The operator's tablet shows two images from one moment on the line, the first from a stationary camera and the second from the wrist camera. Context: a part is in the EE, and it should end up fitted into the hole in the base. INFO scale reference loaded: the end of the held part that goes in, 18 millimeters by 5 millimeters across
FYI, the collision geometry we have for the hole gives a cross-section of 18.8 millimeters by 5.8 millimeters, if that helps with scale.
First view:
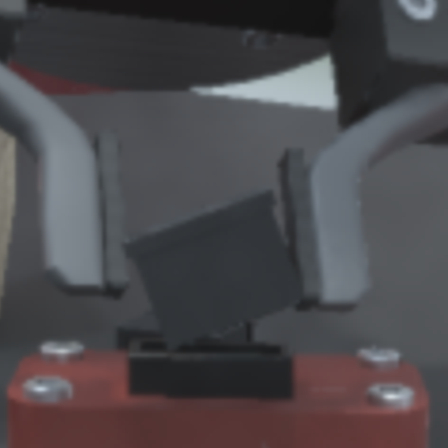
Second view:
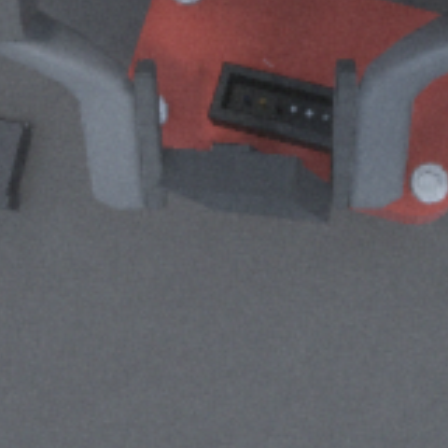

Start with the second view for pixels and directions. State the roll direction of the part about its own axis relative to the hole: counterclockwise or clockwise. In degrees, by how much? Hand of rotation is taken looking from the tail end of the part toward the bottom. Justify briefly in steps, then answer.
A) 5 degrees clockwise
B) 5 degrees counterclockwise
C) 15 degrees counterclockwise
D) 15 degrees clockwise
Across its bottom, its midline runs from [269, 217] to [276, 182]
Matched to the hole, that would run from [268, 217] to [278, 182]
So it's rolled about 5° counterclockwise
Answer: B
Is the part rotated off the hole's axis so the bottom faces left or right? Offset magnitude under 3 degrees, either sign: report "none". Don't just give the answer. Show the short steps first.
Bottom at [273, 200]
10 mm back along its center line: [240, 181]
If it were straight, that would be at [266, 187]
The difference has a component of 26.6 px left
At about 7.67 px/mm, that's 26.6 / 7.67 = 3.5 mm
Its tail end leans asin(3.5 / 10) = 20° that way, so its bottom points right
Answer: right
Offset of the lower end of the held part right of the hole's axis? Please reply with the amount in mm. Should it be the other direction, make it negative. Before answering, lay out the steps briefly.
Bottom at [273, 200], hole at [284, 104]
Gap along the axis ≈ 6.8 mm
Pushed straight in, it lands at [277, 207]
Its miss has a component of 7.7 px left
Scale that way ≈ 6.76 px/mm
Offset = 7.7 / 6.76 = 1.1 mm
Answer: -1.1
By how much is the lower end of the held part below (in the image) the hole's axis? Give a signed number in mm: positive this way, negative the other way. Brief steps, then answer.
Bottom at [273, 200], hole at [284, 104]
Gap along the axis ≈ 6.8 mm
Pushed straight in, it lands at [277, 207]
Its miss has a component of 103.1 px down in the image
Scale that way ≈ 6.6 px/mm
Offset = 103.1 / 6.6 = 15.6 mm
Answer: 15.6
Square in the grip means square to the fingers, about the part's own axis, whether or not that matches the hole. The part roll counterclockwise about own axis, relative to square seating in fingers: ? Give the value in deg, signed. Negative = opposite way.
-12
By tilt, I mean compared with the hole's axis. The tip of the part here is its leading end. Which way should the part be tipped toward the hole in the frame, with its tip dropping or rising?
rising
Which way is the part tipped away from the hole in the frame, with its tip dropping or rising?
dropping
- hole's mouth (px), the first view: [211, 348]
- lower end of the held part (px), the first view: [235, 323]
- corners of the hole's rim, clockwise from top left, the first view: [141, 341], [281, 344], [282, 354], [139, 351]
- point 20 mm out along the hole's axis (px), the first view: [214, 198]
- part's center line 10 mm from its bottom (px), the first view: [208, 248]
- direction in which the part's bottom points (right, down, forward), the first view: [0.32, 0.91, 0.26]
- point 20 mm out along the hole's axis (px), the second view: [272, 63]
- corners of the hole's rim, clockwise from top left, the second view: [230, 72], [350, 101], [340, 138], [219, 107]
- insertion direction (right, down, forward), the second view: [0.09, 0.07, 0.99]
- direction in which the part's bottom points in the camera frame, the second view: [0.43, 0.16, 0.89]
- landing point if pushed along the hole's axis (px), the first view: [234, 375]
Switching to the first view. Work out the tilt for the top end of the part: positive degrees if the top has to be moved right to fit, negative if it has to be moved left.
+21°
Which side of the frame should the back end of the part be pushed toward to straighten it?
Right
